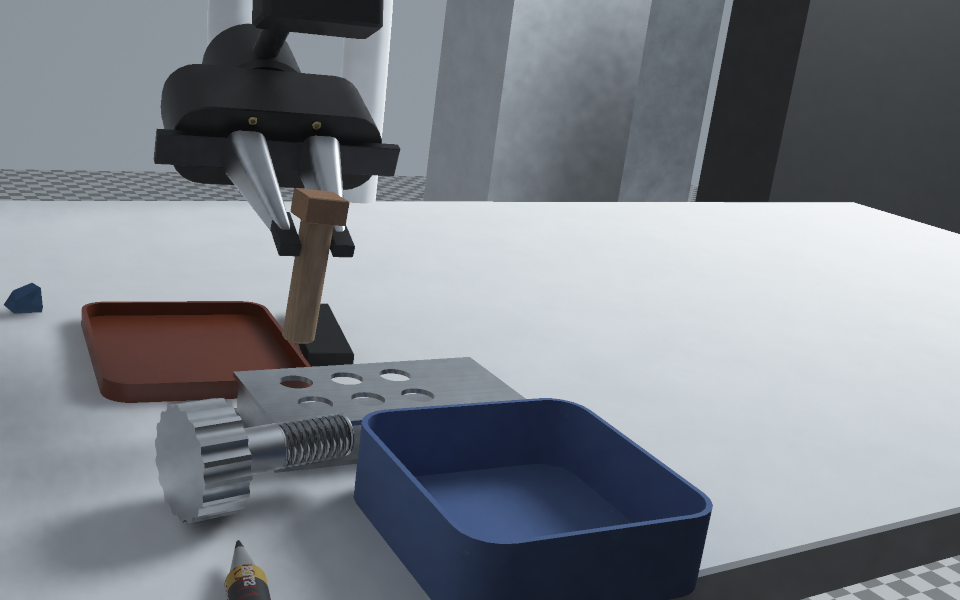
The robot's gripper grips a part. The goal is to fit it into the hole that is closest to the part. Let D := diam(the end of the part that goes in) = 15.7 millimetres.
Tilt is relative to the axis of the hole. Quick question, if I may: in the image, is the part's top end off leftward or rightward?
It is off 4° rightward.

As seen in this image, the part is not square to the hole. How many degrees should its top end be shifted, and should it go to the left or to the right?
4 degrees, to the left

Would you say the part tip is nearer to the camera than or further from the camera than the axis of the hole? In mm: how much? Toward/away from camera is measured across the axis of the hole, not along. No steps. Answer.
0.1 mm nearer

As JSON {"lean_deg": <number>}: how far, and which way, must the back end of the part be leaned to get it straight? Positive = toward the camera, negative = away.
{"lean_deg": 2}

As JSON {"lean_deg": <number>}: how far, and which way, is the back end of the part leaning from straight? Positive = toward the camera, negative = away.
{"lean_deg": -2}
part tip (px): (298,338)
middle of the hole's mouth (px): (295,381)
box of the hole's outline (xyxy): [278, 375, 313, 388]
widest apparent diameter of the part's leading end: 29 px
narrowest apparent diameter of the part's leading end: 9 px
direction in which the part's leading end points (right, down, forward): [-0.19, 0.95, 0.24]
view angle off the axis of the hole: 68°
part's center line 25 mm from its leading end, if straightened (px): (302,289)
